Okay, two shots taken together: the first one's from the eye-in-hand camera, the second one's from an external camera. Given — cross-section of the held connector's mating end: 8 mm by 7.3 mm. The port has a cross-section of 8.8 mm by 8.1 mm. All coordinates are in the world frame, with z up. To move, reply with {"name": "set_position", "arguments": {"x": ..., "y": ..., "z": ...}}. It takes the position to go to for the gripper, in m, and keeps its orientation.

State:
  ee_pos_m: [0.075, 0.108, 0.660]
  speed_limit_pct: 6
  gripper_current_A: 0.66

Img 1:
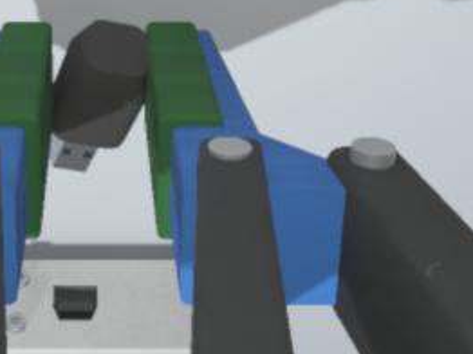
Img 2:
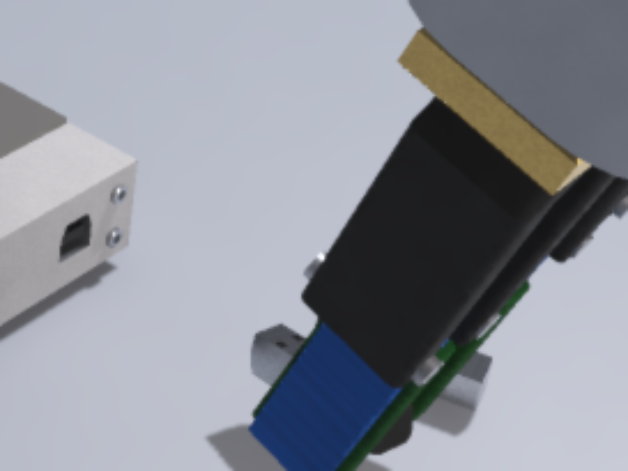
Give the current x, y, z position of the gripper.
[0.075, 0.108, 0.660]

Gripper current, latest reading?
0.66 A

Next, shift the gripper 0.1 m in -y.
{"name": "set_position", "arguments": {"x": 0.075, "y": 0.008, "z": 0.660}}
